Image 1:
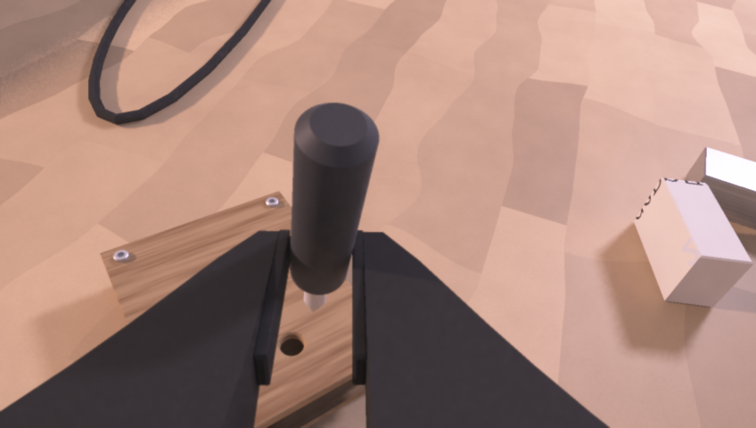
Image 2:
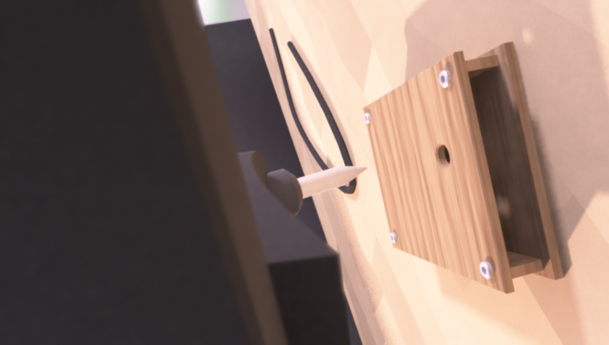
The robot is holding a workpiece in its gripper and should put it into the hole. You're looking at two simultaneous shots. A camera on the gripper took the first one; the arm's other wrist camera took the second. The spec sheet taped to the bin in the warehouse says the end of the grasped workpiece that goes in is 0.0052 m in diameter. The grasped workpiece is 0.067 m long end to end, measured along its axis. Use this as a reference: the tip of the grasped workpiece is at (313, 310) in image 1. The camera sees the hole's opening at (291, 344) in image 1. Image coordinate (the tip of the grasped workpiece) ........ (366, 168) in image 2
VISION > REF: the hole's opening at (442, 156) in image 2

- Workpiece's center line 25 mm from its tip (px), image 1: (319, 264)
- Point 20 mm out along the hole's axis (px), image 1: (289, 303)
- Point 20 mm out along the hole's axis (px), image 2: (380, 170)
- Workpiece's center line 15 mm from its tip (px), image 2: (317, 183)
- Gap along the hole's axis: 2.71 cm
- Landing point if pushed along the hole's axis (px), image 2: (457, 147)
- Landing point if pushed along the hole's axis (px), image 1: (312, 366)
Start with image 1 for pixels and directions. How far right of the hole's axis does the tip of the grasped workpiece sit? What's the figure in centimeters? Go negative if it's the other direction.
0.58
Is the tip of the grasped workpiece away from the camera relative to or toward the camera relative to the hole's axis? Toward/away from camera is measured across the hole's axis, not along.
Toward
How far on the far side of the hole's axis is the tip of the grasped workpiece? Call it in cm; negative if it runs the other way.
-0.75
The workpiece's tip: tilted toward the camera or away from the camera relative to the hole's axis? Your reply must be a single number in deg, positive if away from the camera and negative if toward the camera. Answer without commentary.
13
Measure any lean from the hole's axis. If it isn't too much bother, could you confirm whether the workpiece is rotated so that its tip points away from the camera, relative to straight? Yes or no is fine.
Yes
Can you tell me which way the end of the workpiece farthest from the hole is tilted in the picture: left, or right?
Right
